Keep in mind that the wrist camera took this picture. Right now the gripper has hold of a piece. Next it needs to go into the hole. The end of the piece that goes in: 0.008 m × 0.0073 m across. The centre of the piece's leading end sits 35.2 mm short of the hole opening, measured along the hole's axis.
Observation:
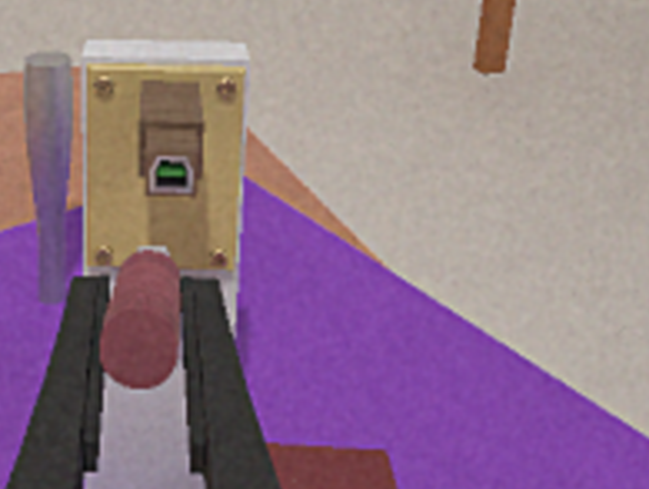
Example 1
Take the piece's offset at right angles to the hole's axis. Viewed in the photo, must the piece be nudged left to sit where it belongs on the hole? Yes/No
No
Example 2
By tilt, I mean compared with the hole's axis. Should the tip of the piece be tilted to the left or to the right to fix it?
The tip should be tilted to the left.
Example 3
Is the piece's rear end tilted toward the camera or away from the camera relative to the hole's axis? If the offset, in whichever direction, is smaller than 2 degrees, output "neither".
toward
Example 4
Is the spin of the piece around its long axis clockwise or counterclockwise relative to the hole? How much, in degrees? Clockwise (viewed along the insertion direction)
Can't tell exactly from this view: somewhere between 7 degrees clockwise and 21 degrees counterclockwise. I'd look again from closer, or from another side.
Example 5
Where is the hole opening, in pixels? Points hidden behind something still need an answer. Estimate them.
x=171, y=174
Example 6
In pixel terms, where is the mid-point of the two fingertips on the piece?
x=145, y=288
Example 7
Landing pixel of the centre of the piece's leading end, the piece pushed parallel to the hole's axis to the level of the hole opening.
x=153, y=180
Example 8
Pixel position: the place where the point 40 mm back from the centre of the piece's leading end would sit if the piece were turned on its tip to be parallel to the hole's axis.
x=150, y=408
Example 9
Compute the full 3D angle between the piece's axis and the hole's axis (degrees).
17 degrees
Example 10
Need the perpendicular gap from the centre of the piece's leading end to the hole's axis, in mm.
5.0 mm
